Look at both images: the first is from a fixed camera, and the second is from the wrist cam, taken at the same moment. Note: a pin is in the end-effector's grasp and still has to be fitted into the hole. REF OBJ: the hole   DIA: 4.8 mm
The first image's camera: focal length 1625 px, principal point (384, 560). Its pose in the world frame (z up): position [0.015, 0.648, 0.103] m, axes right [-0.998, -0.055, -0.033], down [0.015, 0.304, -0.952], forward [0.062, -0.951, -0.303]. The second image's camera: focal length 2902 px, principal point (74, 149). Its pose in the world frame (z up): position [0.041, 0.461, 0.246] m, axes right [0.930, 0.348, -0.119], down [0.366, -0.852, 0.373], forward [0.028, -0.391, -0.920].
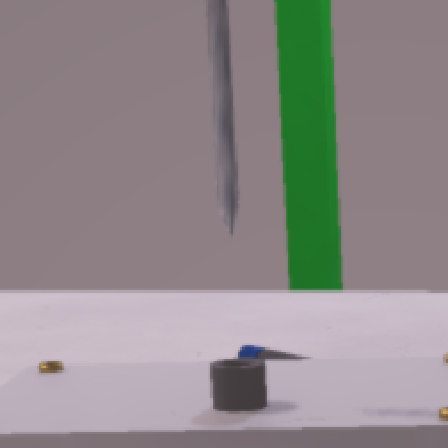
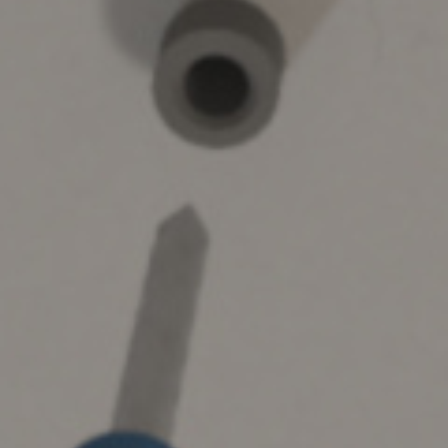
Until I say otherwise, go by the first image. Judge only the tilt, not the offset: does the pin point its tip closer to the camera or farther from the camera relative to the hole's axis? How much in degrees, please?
0 deg
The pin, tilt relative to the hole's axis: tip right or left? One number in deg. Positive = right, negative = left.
0
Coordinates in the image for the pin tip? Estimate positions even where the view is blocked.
(230, 236)
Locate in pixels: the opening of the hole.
(237, 363)
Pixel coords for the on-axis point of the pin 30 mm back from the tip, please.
(218, 38)
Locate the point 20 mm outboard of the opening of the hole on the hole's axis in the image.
(230, 238)
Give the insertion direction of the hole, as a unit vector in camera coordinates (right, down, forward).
[0.03, 0.95, 0.30]
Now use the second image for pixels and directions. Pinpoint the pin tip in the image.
(188, 206)
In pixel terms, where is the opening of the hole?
(215, 89)
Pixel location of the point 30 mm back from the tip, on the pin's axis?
(143, 421)
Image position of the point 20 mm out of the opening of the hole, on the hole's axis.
(192, 199)
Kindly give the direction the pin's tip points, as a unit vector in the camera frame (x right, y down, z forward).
[0.12, -0.37, 0.92]
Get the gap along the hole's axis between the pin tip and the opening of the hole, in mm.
20 mm
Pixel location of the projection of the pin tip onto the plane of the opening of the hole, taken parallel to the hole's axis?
(212, 94)
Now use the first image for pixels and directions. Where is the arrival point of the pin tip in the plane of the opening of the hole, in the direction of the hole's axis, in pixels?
(238, 362)
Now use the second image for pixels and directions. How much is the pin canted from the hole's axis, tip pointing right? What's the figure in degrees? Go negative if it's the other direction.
0
